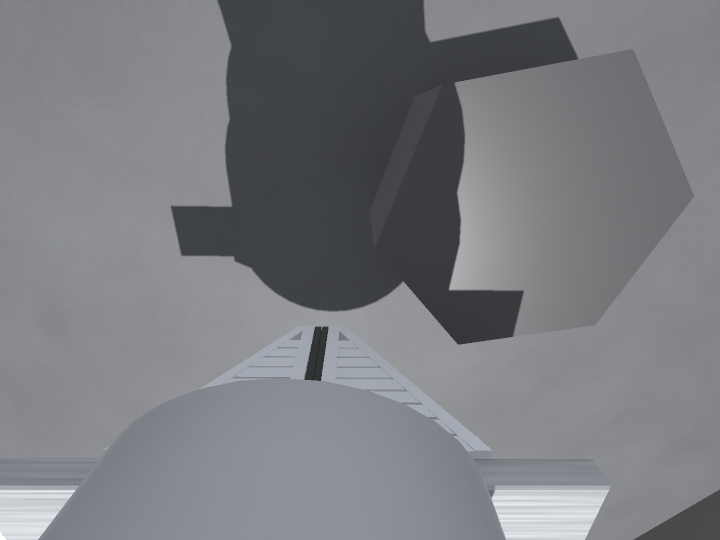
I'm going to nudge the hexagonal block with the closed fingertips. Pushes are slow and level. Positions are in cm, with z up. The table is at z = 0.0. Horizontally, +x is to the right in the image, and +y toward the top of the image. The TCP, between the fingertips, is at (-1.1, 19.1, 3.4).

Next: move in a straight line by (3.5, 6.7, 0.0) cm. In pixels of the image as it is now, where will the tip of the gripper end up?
(450, 126)

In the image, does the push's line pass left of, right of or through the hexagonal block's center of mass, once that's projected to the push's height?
Left of it

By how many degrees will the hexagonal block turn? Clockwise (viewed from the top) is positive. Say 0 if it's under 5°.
46

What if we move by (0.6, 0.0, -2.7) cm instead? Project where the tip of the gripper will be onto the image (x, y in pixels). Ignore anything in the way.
(342, 306)

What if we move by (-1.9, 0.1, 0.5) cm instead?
(261, 356)
